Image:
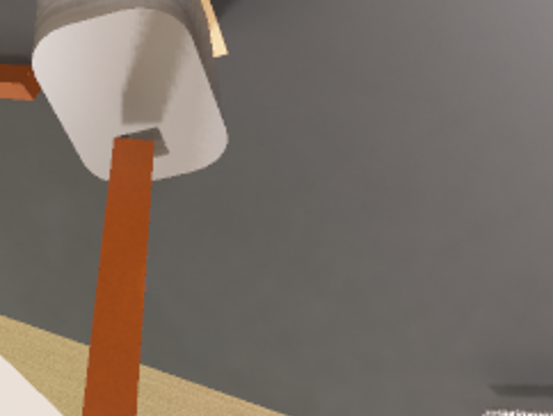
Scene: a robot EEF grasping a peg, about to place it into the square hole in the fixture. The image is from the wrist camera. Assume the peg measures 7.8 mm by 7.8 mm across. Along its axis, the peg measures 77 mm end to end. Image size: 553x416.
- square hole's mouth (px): (143, 145)
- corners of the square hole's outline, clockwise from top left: (117, 137), (157, 127), (169, 153), (130, 163)
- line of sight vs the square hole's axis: 49°
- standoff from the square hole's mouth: 6.1 mm
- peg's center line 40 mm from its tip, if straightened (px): (142, 346)

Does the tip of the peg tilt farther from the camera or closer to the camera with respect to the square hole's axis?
closer

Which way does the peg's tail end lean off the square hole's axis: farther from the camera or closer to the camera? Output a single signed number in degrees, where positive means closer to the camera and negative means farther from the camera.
-2

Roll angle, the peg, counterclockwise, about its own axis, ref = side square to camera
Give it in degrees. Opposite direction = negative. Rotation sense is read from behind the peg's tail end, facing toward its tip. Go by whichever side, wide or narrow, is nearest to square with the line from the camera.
2

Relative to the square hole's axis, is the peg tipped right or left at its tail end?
left

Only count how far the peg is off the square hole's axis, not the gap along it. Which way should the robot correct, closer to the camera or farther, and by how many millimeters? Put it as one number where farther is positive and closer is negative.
+5.5 mm

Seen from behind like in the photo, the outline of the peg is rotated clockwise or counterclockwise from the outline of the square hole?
clockwise

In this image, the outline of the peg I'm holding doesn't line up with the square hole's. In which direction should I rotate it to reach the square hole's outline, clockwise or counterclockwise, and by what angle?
Counterclockwise, 19°.
